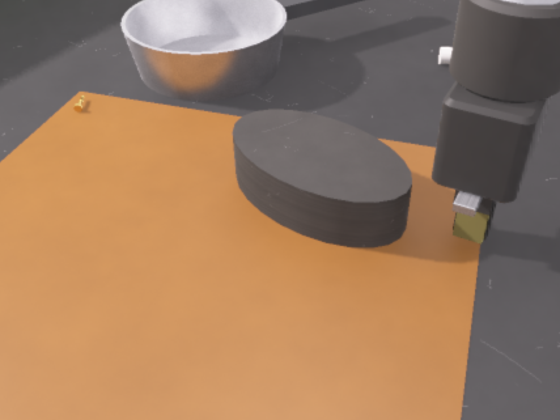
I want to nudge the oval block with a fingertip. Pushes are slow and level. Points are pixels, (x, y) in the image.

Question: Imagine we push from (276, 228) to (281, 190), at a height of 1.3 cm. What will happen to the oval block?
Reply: It slides, and turns clockwise by about 15° (seen from above).
